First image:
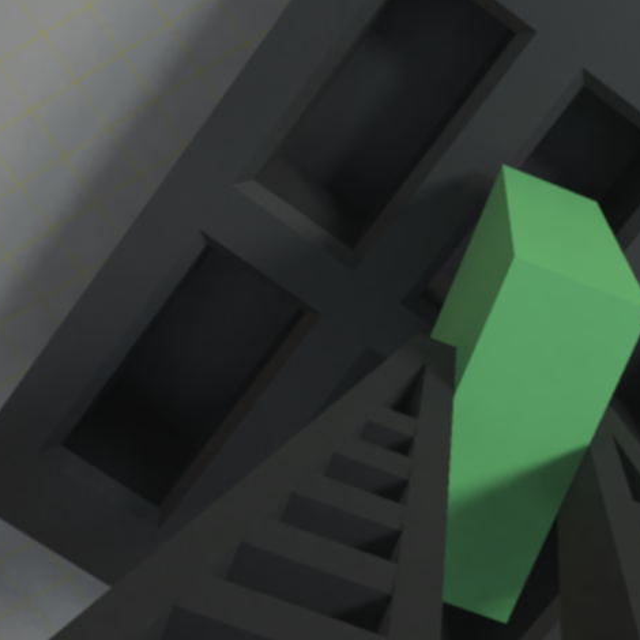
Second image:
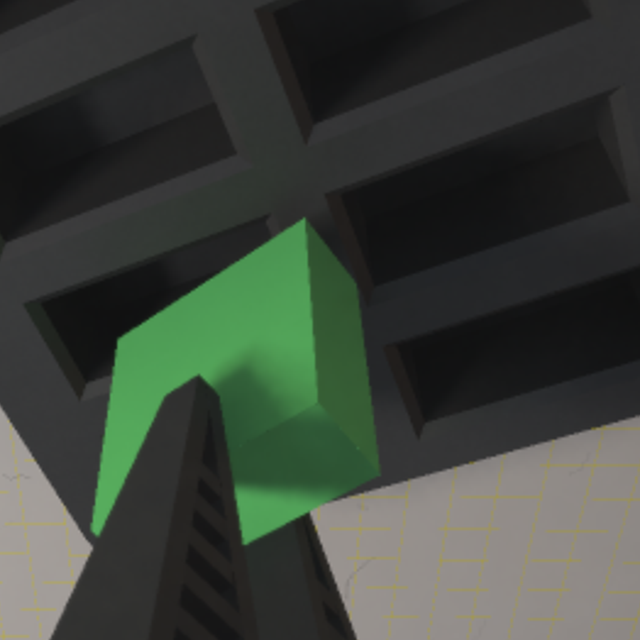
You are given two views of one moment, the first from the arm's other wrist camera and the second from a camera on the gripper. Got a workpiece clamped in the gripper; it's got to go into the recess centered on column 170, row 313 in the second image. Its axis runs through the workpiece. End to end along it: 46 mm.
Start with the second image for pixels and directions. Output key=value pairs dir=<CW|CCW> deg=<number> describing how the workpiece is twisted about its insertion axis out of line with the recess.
dir=CCW deg=15

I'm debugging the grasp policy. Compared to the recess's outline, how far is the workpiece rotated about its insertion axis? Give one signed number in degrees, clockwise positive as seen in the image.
-15°

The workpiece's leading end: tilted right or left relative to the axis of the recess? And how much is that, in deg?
0°

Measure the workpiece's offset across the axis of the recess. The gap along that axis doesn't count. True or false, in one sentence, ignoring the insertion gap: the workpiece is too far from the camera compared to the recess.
False, it is not too far from the camera.

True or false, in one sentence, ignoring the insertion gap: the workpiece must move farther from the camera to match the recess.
True, it must move farther from the camera.
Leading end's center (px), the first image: [500, 298]
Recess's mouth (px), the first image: [548, 231]
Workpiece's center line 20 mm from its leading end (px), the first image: [503, 350]
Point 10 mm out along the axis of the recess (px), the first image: [553, 250]
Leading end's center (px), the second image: [234, 312]
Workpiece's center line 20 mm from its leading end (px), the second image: [233, 386]
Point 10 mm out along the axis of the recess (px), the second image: [167, 347]
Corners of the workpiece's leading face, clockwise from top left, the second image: [118, 339], [304, 217], [356, 283], [171, 395]
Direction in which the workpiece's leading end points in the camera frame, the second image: [0.07, -0.66, 0.75]
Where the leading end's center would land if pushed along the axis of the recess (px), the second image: [234, 294]
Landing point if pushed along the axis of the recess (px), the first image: [499, 287]

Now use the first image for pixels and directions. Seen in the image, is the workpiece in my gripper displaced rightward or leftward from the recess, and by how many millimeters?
Leftward, 8 mm
